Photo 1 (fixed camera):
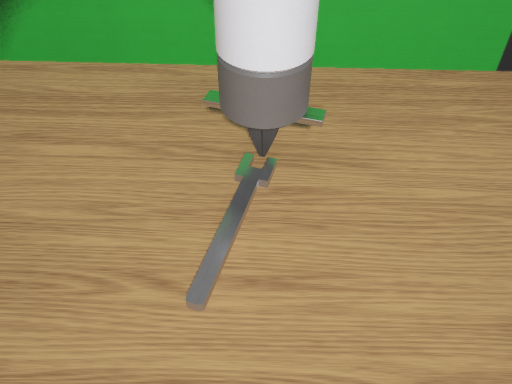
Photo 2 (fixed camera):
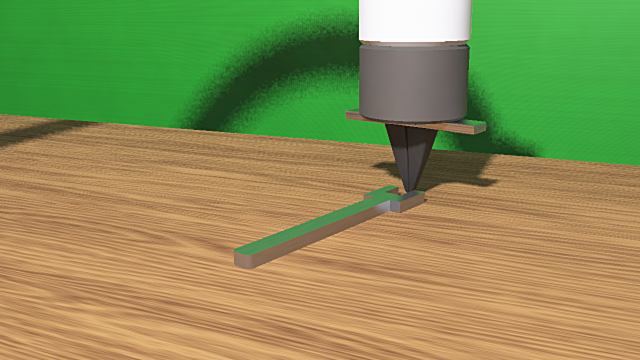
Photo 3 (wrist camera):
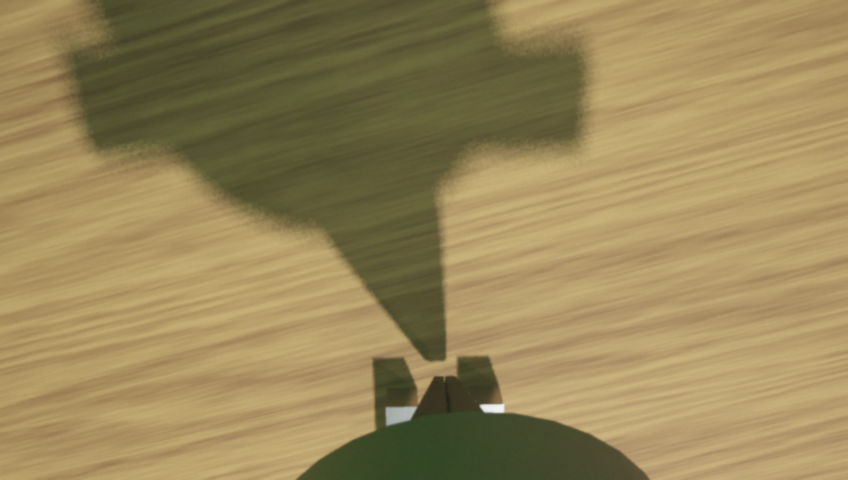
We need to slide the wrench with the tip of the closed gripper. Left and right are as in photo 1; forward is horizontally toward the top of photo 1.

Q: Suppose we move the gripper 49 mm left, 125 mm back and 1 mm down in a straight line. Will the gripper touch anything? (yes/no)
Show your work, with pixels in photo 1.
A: Path of the gripper's tip: (262, 155) to (194, 271)
Height above the table: 4 mm to 3 mm
After 19 mm, a finger hits the wrench at (257, 168).
Answer: yes
